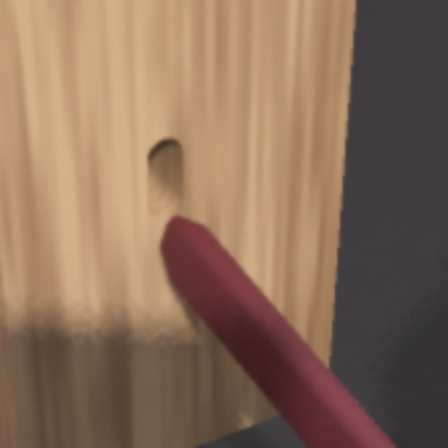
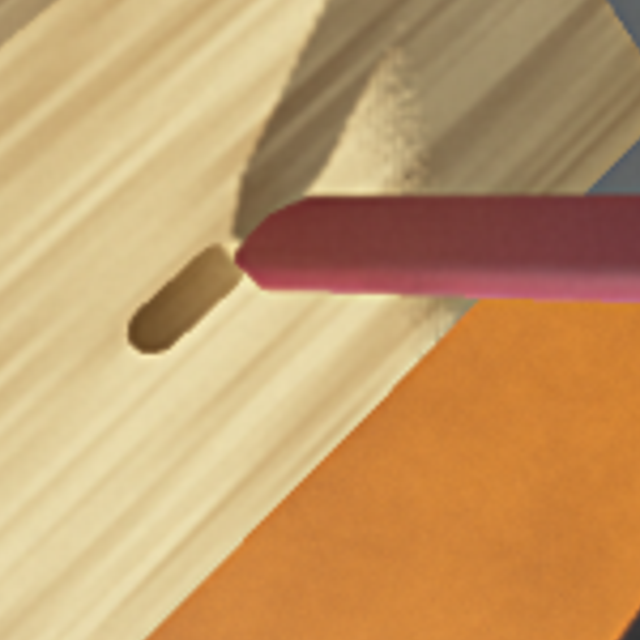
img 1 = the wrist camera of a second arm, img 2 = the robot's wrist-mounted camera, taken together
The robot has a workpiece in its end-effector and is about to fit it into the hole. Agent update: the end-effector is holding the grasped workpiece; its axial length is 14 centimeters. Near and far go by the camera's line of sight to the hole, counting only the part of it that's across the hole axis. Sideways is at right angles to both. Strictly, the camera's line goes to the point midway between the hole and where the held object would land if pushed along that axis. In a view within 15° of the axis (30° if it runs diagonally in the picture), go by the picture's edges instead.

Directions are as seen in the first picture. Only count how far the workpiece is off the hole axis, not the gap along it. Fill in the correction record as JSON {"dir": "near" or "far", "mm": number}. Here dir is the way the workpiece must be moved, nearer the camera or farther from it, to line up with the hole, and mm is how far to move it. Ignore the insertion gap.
{"dir": "near", "mm": 5.7}
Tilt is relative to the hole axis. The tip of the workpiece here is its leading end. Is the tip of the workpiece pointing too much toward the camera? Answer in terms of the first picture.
Yes
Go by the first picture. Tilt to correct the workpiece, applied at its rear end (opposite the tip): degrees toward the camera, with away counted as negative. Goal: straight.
17°
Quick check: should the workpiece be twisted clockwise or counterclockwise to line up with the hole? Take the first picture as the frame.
counterclockwise
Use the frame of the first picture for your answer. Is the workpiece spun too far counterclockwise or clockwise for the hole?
Clockwise
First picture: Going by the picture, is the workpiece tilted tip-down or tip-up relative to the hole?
tip-up
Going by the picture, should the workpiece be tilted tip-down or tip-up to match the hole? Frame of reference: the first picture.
tip-down
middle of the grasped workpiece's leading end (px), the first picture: [170, 233]
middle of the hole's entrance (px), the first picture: [165, 179]
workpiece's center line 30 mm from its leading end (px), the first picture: [316, 407]
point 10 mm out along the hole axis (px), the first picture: [206, 219]
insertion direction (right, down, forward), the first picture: [-0.54, -0.54, 0.64]
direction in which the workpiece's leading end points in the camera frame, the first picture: [-0.60, -0.71, 0.38]
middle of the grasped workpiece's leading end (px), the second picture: [260, 241]
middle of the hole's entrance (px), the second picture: [187, 298]
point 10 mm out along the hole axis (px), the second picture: [257, 338]
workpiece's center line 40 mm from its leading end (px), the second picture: [629, 247]
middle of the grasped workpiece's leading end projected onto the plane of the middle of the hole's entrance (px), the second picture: [253, 237]
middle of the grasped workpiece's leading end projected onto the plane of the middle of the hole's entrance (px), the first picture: [166, 228]
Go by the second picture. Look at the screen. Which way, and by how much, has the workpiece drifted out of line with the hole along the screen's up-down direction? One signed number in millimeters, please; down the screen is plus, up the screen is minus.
-6.9 mm
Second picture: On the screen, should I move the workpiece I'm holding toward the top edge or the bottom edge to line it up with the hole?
bottom
